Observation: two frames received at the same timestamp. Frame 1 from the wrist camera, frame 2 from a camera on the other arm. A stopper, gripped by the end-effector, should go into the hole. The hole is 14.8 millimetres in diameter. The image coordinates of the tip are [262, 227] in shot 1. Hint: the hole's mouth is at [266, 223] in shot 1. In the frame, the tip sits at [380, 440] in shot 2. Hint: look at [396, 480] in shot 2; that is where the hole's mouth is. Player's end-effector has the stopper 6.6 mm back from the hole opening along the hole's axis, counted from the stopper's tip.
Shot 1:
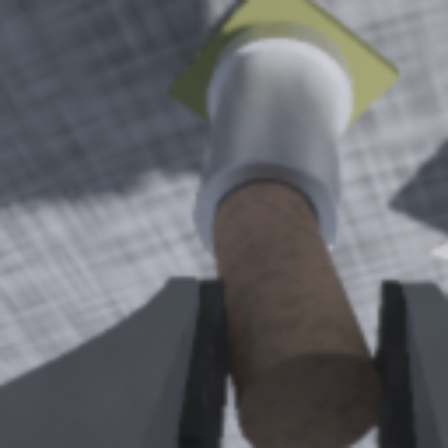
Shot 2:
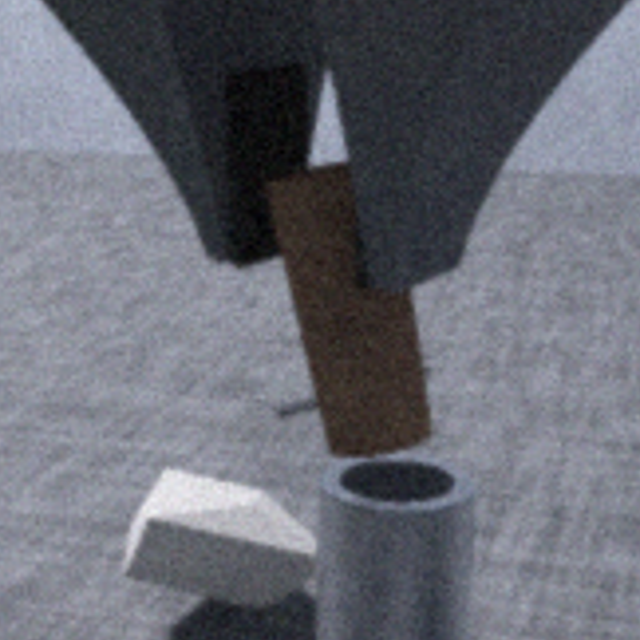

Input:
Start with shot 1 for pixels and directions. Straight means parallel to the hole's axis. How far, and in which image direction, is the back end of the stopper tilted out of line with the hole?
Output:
11° to the right

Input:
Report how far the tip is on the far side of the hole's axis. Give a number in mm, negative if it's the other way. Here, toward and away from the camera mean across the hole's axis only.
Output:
-4.0

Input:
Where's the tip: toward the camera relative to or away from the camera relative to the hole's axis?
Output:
toward

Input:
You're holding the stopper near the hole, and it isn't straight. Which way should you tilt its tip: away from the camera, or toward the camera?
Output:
toward

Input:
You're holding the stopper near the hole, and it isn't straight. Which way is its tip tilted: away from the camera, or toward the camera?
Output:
away

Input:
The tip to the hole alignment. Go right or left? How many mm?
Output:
right, 0.4 mm

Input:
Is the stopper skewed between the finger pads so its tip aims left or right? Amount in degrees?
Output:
left, 12°

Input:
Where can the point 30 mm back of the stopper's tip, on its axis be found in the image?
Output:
[305, 383]

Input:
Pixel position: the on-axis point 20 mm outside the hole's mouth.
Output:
[256, 321]

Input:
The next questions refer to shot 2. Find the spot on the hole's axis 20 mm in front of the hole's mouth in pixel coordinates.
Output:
[401, 328]

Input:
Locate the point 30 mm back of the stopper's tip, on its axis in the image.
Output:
[333, 200]

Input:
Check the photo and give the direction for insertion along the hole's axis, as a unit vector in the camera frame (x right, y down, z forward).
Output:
[0.00, 0.95, 0.31]

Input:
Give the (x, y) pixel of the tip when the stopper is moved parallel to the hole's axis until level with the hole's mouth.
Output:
[379, 489]

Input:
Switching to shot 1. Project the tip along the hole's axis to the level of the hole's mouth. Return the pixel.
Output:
[265, 198]

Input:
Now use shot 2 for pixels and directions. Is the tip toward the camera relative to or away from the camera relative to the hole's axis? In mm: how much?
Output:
toward, 3.4 mm

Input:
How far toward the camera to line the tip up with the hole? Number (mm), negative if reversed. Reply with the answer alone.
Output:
-3.4
